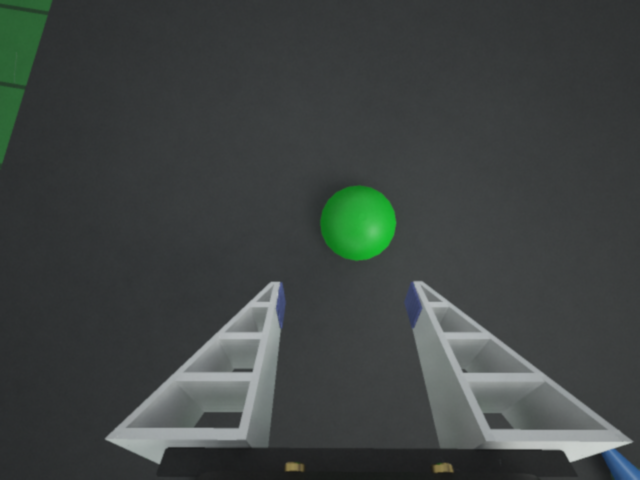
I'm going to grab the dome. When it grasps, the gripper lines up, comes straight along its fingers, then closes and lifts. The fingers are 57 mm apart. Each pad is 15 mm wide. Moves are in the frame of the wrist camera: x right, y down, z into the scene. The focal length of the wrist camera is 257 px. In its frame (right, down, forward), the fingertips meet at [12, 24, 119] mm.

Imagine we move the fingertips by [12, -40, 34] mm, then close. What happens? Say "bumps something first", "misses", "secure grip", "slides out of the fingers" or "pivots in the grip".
secure grip

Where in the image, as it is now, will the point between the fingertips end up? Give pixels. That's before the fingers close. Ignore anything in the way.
[360, 213]

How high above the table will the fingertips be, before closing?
9 mm

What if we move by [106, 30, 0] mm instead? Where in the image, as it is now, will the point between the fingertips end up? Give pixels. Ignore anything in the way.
[574, 356]

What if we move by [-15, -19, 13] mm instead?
[313, 250]
